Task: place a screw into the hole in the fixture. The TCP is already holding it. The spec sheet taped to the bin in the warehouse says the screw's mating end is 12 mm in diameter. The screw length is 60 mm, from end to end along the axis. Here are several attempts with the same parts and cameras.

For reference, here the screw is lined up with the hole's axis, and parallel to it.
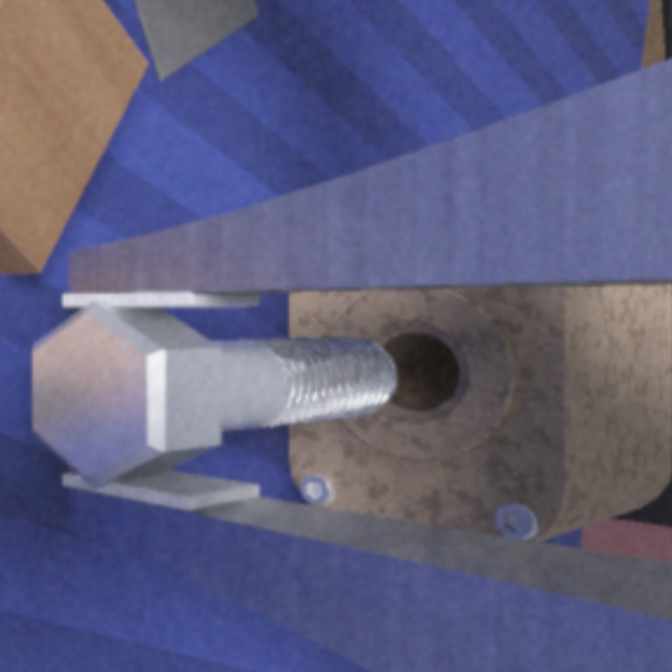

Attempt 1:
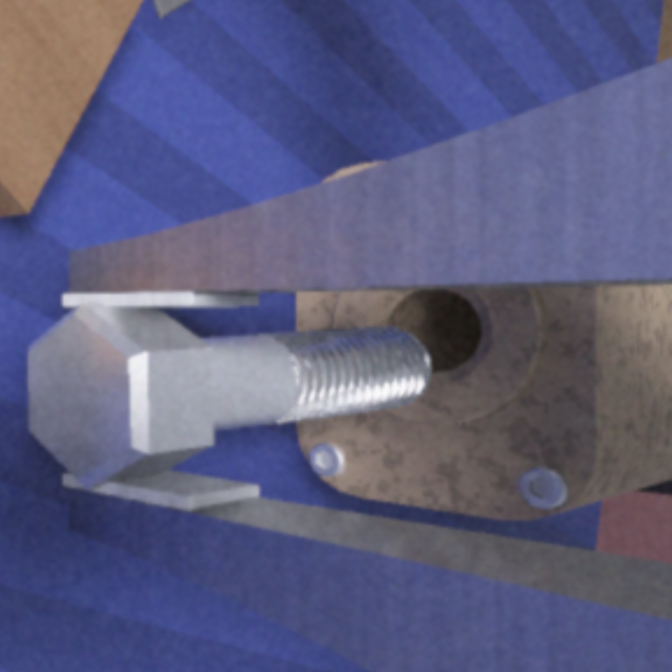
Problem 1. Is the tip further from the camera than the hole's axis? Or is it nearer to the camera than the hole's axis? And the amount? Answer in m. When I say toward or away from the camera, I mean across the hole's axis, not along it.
Further, 0.0013 m

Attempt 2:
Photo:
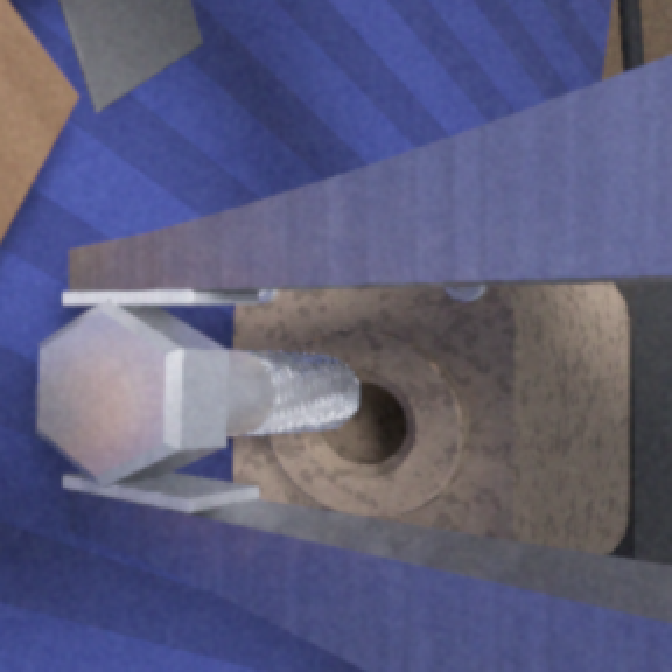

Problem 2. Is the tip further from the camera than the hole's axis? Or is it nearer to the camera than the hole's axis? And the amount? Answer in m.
Further, 0.0038 m

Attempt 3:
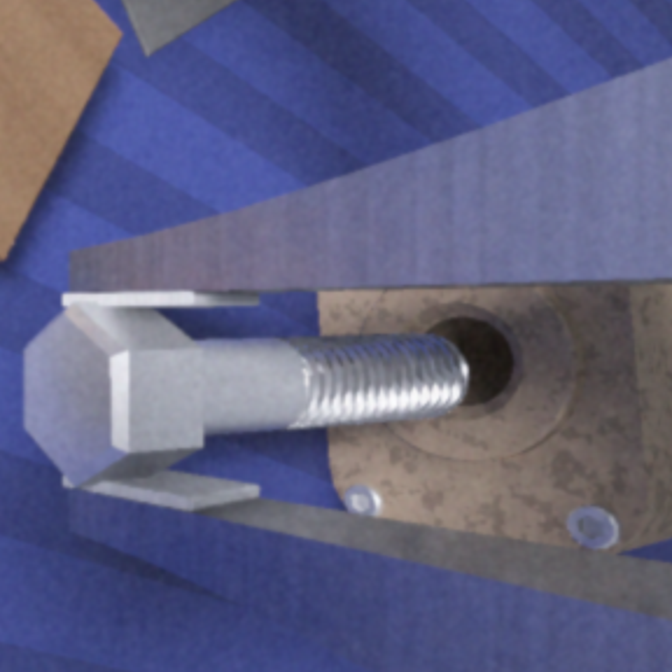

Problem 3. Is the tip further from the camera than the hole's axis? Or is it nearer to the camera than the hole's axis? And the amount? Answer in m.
Further, 0.0007 m
